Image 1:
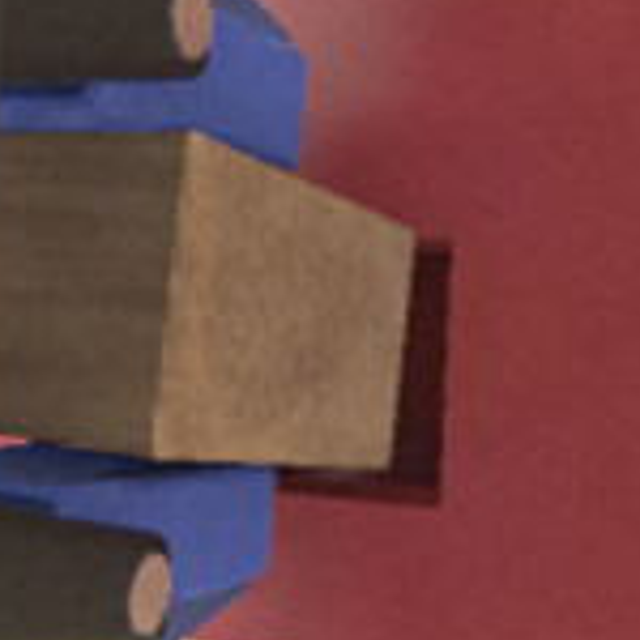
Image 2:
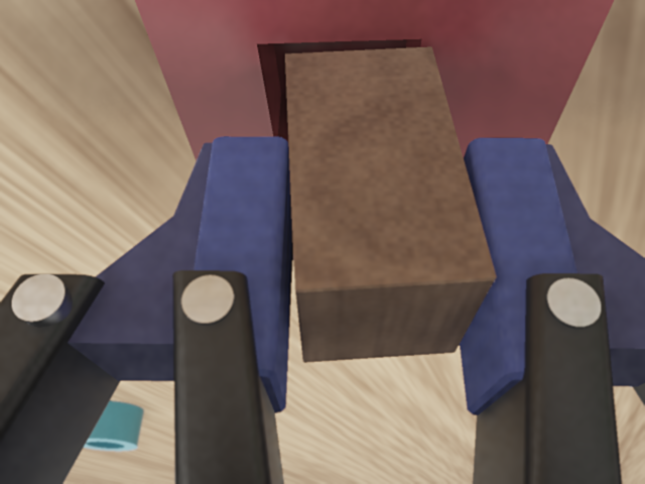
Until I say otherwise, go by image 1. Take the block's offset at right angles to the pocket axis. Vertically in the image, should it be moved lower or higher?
Lower

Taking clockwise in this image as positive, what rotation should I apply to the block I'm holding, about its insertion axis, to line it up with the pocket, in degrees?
-2.3°

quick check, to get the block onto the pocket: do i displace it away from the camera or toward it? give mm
toward the camera, 1.5 mm

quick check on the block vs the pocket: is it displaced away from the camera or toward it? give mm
away from the camera, 1.5 mm

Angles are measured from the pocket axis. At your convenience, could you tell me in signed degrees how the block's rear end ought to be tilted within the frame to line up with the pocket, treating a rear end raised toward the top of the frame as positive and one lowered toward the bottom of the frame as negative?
-4.7°

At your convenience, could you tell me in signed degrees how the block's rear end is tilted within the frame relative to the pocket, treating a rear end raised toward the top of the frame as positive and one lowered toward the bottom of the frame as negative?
+4.7°

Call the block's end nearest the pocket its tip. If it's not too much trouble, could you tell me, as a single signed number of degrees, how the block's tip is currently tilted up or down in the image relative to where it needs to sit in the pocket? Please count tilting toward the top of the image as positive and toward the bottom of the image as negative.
-4.7°
